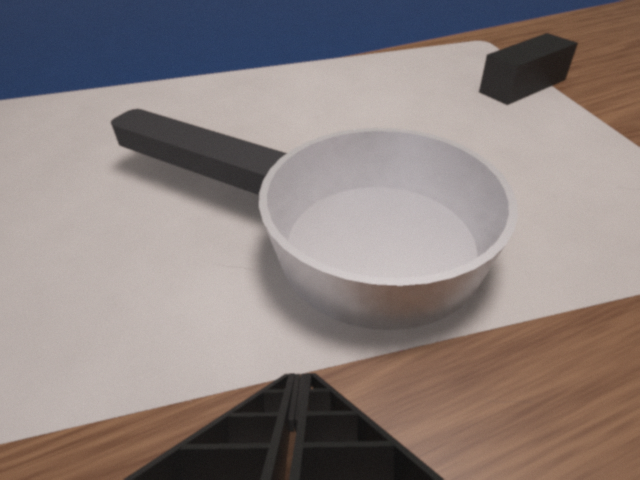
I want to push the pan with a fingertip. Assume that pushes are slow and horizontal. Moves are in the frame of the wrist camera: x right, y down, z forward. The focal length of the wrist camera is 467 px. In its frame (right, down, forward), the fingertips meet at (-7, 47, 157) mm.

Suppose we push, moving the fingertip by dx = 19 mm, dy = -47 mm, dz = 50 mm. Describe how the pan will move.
It slides along with almost no turn.
